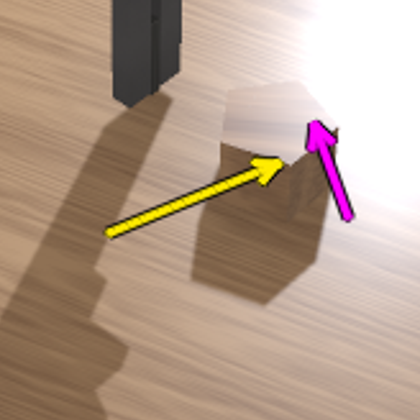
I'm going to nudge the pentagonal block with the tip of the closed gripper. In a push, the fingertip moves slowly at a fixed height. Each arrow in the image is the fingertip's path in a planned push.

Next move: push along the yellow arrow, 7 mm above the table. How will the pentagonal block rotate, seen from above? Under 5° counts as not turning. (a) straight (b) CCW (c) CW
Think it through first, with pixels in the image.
The push goes from (109, 232) to (277, 163).
In the image, it goes mostly right.
The center of mass is at (273, 149). Projected to the push's height, it's at (272, 166).
The push's line passes through the center of mass.
Pushing right, through the center of mass, slides it with almost no turn.
Answer: a
